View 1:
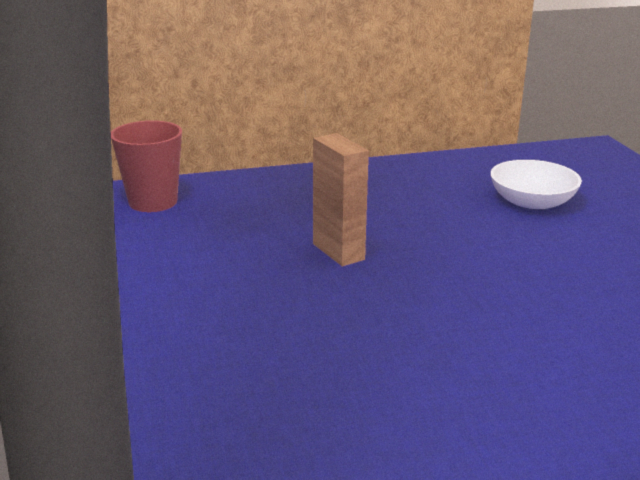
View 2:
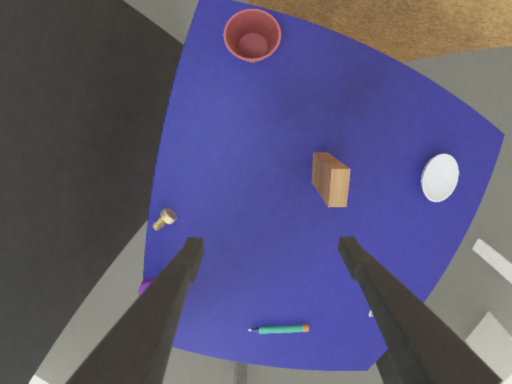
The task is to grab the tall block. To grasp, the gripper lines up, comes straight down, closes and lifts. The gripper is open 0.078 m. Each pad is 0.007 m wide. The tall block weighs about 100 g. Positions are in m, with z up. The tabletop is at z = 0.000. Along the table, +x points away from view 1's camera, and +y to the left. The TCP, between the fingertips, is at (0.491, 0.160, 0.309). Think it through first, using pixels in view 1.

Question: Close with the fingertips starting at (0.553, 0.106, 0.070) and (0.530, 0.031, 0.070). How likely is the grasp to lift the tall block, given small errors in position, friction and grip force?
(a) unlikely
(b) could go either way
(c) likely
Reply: Open fingertips: (287, 173) and (363, 182)
Their height above the table: 0.070 m
Way in: clear.
The fingers overlap it by 0.045 m from their tips.
They meet a corner or a slope.
That's too steep for friction to hold.
Answer: a
